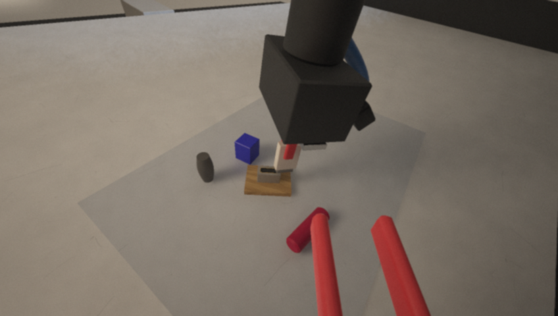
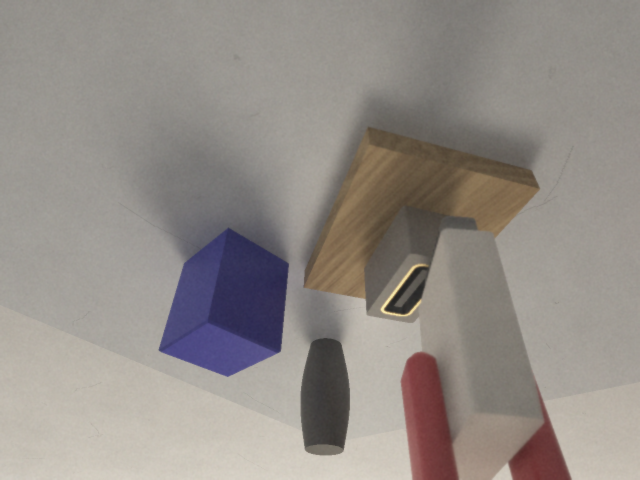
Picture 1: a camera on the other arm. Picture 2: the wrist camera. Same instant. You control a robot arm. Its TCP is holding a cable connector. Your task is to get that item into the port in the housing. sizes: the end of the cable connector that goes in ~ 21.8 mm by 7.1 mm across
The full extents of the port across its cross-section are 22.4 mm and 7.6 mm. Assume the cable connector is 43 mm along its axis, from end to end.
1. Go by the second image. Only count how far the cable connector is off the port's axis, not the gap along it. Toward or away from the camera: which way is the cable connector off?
Toward the camera
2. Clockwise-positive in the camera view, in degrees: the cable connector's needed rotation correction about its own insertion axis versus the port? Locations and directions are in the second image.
16°
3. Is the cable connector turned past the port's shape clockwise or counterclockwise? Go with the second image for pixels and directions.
counterclockwise
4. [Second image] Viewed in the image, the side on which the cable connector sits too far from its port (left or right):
Right
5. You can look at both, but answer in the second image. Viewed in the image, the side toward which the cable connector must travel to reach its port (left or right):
Left
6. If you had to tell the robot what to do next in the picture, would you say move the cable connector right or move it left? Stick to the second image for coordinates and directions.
I'd say move it left.
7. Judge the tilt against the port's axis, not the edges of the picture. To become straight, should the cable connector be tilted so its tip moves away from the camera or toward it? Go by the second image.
It should be tilted so its tip moves toward the camera.
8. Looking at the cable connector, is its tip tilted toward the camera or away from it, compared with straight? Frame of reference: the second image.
away
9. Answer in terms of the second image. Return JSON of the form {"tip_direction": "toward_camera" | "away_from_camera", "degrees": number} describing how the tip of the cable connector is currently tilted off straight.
{"tip_direction": "away_from_camera", "degrees": 6}
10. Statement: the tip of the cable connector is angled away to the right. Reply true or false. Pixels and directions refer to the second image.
true
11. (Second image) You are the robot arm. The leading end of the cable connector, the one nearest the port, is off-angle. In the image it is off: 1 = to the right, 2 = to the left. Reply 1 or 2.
1
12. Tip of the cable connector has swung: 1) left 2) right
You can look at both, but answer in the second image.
2
